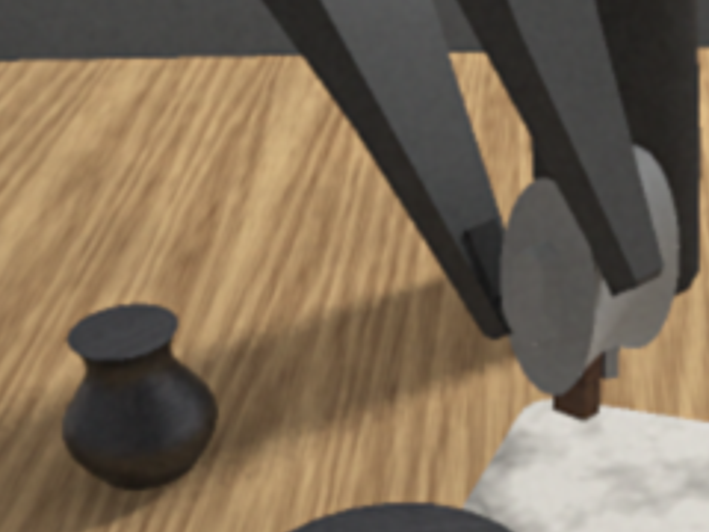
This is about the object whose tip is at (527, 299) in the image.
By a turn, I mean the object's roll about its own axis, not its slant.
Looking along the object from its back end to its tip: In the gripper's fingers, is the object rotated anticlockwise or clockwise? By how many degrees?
anticlockwise, 31°
